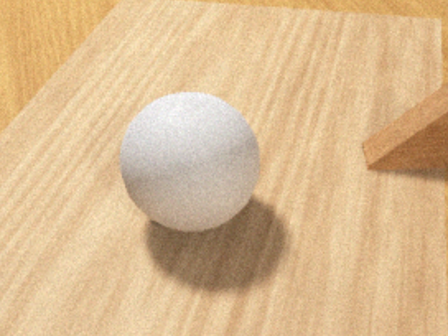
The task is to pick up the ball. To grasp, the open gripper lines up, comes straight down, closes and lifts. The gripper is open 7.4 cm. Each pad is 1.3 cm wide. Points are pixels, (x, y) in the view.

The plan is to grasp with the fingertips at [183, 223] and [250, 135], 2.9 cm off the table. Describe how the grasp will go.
It's held firmly, and lifts cleanly.
